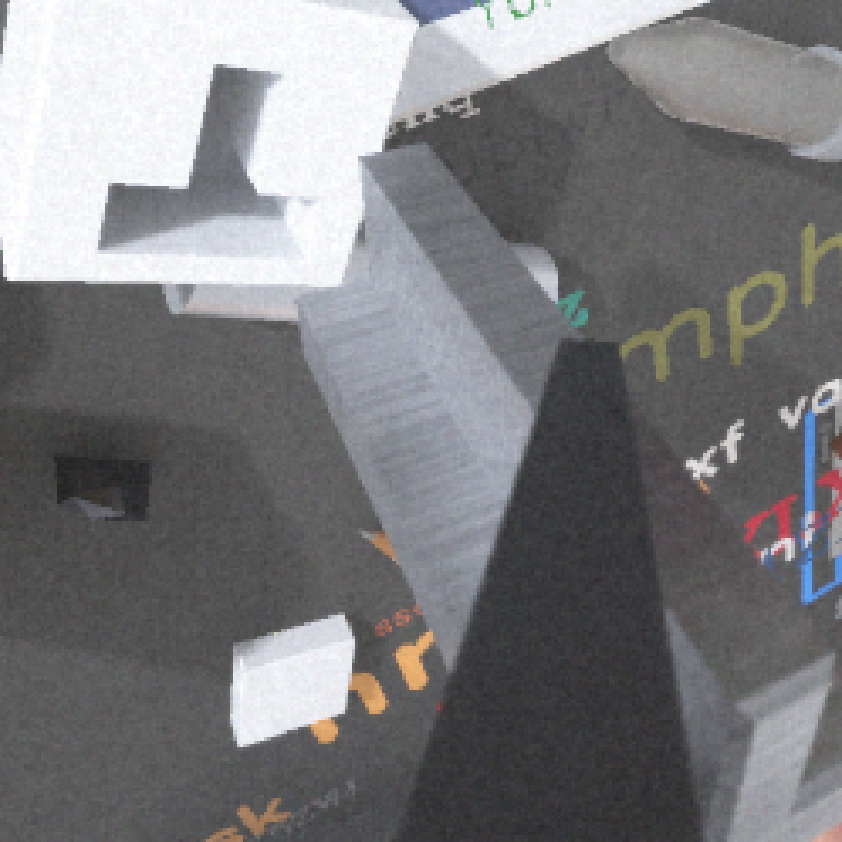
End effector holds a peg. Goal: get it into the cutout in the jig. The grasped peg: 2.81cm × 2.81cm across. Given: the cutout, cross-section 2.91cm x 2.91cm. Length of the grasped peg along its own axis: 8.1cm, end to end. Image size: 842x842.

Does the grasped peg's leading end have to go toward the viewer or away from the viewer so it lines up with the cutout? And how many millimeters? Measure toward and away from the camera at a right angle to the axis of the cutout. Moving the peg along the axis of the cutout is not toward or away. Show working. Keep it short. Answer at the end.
Tip at (395, 237), cutout at (228, 166)
Gap along the axis ≈ 20.1 mm
Pushed straight in, it lands at (348, 167)
Its miss has a component of 56.5 px away from the viewer
Scale that way ≈ 6.09 px/mm
Offset = 56.5 / 6.09 = 9.3 mm
Final answer: Toward, 9.3 mm
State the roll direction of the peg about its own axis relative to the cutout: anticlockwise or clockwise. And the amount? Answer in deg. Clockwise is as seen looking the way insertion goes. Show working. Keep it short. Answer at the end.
Across its tip, its midline runs from (298, 261) to (485, 215)
Matched to the cutout, that would run from (300, 232) to (480, 242)
So it's rolled about 20° anticlockwise
Final answer: Anticlockwise, 20°
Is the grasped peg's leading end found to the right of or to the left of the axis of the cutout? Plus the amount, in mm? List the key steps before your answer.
Tip at (395, 237), cutout at (228, 166)
Gap along the axis ≈ 20.1 mm
Pushed straight in, it lands at (348, 167)
Its miss has a component of 102.6 px to the right
Scale that way ≈ 7.24 px/mm
Offset = 102.6 / 7.24 = 14.2 mm
Final answer: Right, 14.2 mm
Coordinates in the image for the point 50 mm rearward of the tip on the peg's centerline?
(572, 505)
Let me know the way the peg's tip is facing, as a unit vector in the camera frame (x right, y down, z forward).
[-0.48, -0.50, 0.72]
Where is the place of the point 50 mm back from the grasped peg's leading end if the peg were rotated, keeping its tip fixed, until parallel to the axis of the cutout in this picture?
(575, 503)
